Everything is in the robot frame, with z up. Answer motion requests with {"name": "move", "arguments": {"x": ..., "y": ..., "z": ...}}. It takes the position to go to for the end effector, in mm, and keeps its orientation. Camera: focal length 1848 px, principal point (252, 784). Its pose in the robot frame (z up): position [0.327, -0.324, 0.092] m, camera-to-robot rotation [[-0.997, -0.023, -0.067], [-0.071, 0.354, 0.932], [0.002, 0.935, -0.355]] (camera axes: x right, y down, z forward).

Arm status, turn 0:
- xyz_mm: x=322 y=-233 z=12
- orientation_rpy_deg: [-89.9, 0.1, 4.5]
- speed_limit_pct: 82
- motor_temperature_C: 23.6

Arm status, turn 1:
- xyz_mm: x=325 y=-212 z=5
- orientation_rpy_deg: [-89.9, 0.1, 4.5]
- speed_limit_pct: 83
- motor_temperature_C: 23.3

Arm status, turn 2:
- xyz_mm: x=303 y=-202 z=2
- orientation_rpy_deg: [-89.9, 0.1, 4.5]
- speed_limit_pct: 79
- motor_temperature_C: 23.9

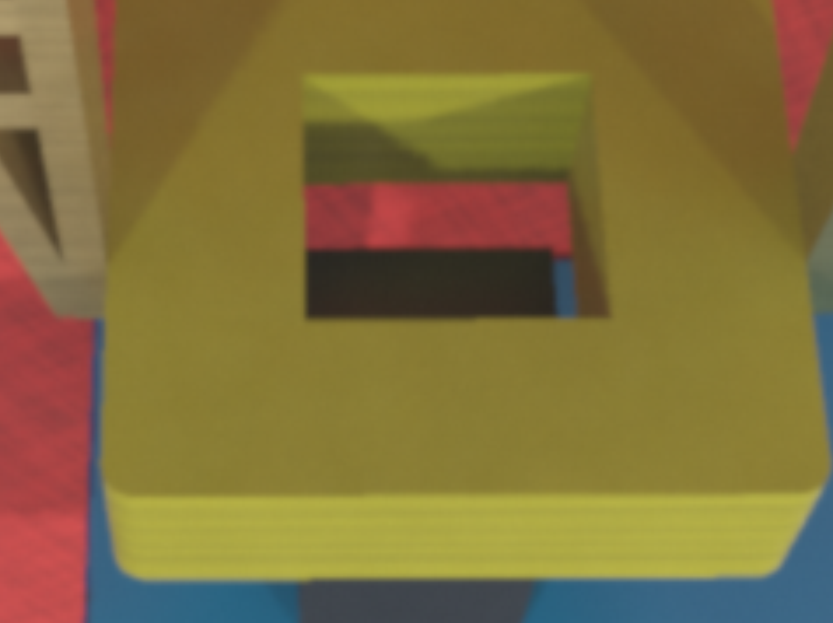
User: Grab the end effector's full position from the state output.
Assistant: x=303 y=-202 z=2
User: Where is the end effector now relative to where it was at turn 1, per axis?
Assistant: x=-22 y=10 z=-3
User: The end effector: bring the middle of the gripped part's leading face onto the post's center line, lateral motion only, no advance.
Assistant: {"name": "move", "arguments": {"x": 303, "y": -202, "z": 6}}
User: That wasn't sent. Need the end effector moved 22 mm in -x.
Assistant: {"name": "move", "arguments": {"x": 281, "y": -202, "z": 2}}
